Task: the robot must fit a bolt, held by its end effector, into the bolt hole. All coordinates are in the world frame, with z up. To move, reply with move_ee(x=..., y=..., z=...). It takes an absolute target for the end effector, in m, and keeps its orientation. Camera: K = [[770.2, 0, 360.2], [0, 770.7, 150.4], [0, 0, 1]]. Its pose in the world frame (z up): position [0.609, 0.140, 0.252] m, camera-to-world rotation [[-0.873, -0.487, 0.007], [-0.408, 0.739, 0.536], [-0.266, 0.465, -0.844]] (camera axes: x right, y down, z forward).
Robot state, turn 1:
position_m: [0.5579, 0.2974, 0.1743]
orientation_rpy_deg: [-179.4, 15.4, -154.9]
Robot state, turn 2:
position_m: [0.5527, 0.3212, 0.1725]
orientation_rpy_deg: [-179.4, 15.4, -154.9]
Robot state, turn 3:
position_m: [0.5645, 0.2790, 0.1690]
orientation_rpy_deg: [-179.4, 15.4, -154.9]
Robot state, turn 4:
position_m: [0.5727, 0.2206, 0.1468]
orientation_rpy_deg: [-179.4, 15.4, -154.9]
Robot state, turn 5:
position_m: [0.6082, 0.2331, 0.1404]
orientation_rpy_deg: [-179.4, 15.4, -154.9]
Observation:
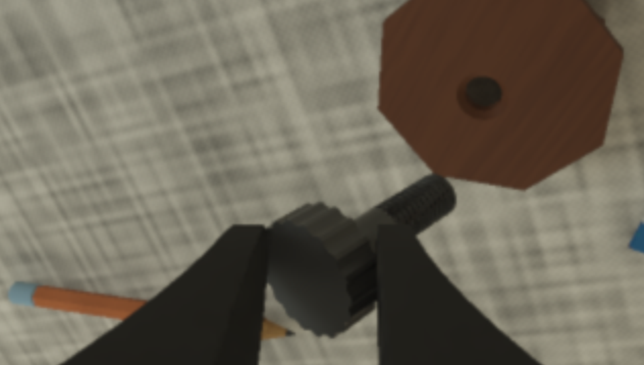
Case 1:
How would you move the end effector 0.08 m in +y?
move_ee(x=0.6082, y=0.3131, z=0.1404)
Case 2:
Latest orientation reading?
[-179.4, 15.4, -154.9]
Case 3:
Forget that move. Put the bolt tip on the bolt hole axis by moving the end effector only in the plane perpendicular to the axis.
move_ee(x=0.6054, y=0.2351, z=0.1404)
